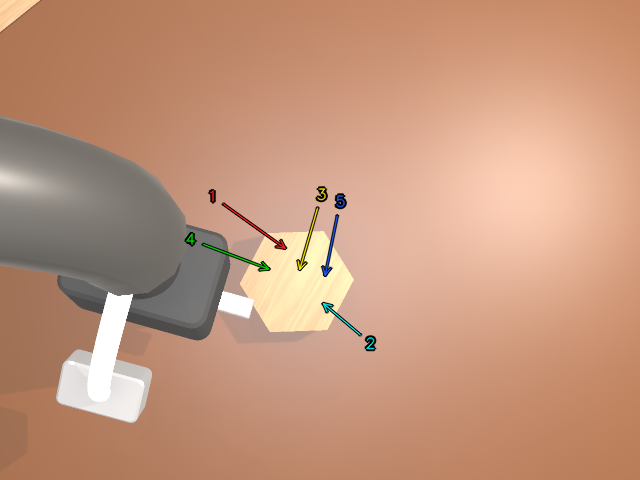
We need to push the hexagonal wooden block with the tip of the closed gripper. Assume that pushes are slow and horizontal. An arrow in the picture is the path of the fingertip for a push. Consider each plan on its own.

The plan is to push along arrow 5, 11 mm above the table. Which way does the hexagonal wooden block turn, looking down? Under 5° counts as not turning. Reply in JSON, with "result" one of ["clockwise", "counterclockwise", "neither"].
{"result": "clockwise"}

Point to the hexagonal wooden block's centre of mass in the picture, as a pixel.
[297, 280]

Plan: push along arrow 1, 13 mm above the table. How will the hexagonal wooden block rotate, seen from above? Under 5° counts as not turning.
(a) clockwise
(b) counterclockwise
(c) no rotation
a
